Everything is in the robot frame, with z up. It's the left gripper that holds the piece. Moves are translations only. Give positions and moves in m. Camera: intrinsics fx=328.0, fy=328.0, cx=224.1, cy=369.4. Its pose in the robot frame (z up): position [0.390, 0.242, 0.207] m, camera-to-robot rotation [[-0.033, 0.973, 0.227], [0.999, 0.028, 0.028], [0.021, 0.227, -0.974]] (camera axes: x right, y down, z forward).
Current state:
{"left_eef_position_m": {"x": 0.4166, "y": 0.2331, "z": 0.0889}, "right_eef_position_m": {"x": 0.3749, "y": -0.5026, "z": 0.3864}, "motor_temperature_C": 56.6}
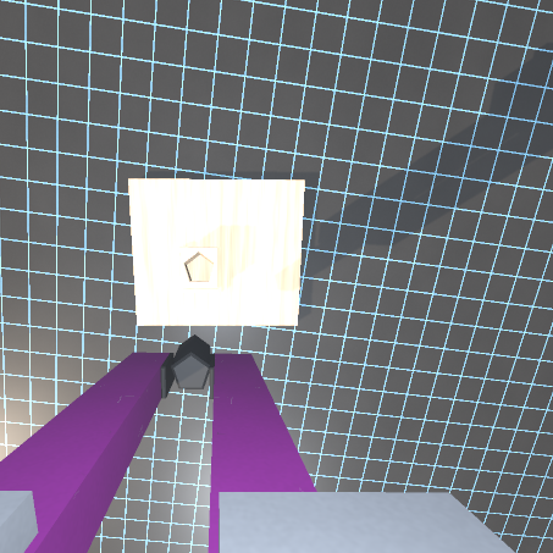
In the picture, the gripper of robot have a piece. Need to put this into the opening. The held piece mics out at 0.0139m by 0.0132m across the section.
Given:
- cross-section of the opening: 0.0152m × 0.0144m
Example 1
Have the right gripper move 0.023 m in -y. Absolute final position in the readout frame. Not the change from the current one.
{"x": 0.3749, "y": -0.5256, "z": 0.3864}

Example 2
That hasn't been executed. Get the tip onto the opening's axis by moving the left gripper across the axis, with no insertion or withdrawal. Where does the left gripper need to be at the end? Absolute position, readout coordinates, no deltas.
{"x": 0.3787, "y": 0.2329, "z": 0.0889}
